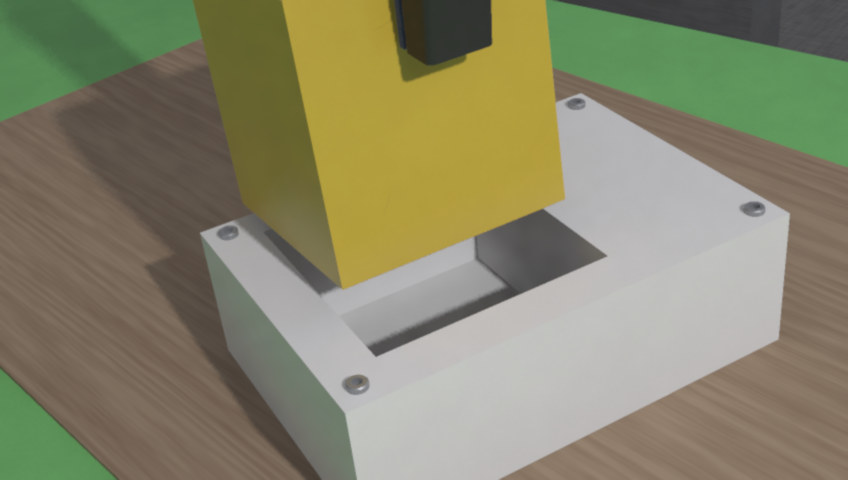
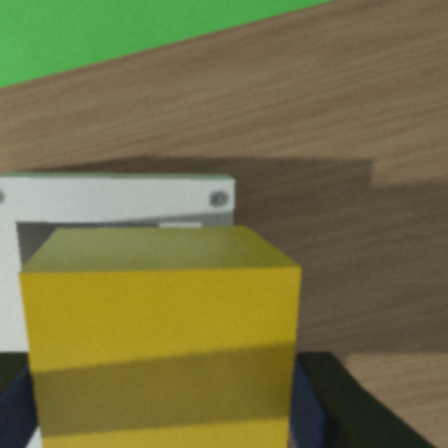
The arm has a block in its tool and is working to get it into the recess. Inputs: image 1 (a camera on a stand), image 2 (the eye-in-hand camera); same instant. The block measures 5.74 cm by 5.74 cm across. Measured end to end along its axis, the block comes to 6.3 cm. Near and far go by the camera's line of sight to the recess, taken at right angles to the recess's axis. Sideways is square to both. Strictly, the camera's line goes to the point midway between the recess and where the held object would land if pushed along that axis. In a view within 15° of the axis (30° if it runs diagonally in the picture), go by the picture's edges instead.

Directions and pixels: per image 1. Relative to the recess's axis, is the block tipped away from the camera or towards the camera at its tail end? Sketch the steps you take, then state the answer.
Leading end at (397, 201)
30 mm back along its center line: (376, 84)
If it were straight, that would be at (382, 88)
The difference has a component of 5.8 px away from the camera
At about 1.93 px/mm, that's 5.8 / 1.93 = 3.0 mm
Its tail end leans asin(3.0 / 30) = 6° that way, so its leading end points towards the camera
Answer: away

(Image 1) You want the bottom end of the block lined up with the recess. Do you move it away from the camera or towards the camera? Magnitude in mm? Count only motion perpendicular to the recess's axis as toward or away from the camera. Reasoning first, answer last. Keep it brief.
Image 1: leading end at (397, 201), recess at (428, 243)
Image 2: leading end at (155, 317), recess at (113, 313)
Let g be the gap along the axis, d the offset away from image 1's camera, and s the offset to the right in image 1
s ≈ -6.1 mm
In image 1 it looks 10.7 mm out along the axis: 0.83 g + 0.55 d + 0.01 s = 10.7
In image 2 it looks 12.6 mm across the axis (right is positive): 1.0 d + 0.05 s = 12.6
Solving: g = 4.4 mm, d = 12.9 mm
Answer: 12.9 mm towards

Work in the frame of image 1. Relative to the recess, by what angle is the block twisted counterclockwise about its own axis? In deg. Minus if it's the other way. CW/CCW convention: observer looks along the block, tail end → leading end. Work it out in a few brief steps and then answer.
Across its leading end, its midline runs from (288, 243) to (497, 163)
Matched to the recess, that would run from (287, 243) to (498, 163)
So it's rolled about 1° counterclockwise
Answer: 1

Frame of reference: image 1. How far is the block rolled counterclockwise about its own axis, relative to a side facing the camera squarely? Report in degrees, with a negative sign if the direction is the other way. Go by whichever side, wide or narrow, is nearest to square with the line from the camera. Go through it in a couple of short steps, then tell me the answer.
Across its leading end, its midline runs from (288, 243) to (497, 163)
Square to the camera, that would run from (278, 222) to (515, 180)
So it's rolled about 24° counterclockwise
Answer: 24

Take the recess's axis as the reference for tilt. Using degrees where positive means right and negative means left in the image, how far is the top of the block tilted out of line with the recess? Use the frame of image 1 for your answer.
-2°

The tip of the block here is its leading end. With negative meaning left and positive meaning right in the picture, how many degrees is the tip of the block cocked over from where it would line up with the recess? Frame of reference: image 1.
2°

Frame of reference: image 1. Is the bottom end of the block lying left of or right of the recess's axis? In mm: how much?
6.1 mm left

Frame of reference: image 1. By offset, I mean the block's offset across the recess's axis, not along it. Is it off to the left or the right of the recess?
left

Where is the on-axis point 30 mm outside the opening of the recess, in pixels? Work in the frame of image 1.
(415, 129)

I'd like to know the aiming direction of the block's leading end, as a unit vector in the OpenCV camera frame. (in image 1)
[0.15, 0.87, 0.46]

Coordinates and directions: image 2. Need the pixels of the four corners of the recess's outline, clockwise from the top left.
(15, 221), (202, 223), (200, 393), (36, 392)

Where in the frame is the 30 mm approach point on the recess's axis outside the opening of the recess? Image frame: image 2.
(99, 342)

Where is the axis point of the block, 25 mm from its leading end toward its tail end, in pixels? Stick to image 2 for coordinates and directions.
(159, 342)

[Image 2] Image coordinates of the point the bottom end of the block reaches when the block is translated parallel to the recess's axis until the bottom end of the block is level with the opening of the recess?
(156, 314)

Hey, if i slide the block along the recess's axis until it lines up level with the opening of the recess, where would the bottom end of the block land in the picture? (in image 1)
(399, 217)

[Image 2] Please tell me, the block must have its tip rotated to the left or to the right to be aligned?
To the right.
